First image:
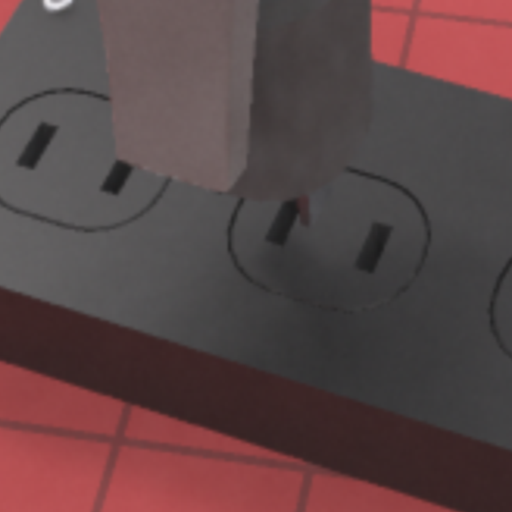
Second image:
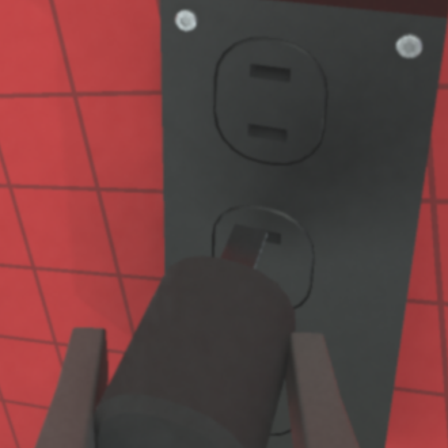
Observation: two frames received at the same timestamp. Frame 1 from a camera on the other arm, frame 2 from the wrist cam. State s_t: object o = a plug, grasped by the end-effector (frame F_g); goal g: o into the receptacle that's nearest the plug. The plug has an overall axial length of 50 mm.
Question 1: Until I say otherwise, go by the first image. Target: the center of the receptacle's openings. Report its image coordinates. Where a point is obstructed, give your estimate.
(328, 233)
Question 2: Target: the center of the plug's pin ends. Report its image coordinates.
(271, 192)
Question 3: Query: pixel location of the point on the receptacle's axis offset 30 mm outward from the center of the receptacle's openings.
(309, 95)
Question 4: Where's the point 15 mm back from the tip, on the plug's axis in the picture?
(263, 122)
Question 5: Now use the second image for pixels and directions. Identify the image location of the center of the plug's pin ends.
(248, 254)
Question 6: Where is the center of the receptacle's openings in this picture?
(261, 260)
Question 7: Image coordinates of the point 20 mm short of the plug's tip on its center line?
(221, 326)
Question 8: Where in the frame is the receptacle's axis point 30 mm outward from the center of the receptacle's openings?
(220, 363)
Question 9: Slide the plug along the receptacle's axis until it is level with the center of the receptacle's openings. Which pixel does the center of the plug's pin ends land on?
(258, 232)
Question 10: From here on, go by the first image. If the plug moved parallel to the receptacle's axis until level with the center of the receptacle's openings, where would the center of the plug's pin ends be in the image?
(278, 224)
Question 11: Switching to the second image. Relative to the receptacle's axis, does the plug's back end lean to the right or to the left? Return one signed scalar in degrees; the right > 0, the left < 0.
1.5
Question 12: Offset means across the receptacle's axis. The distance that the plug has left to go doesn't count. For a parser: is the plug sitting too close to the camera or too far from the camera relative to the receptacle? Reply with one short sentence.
It is too close to the camera.
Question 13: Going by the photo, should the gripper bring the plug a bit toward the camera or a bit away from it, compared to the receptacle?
A bit away from the camera, 6.4 mm.
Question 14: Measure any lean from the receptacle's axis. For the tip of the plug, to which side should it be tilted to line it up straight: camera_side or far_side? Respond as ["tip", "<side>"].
["tip", "far_side"]
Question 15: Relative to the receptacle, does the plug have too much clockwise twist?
Yes.
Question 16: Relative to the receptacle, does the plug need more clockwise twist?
No.
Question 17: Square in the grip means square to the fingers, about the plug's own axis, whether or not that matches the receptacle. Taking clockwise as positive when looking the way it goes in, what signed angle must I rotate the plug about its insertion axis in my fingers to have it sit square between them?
-2.6°
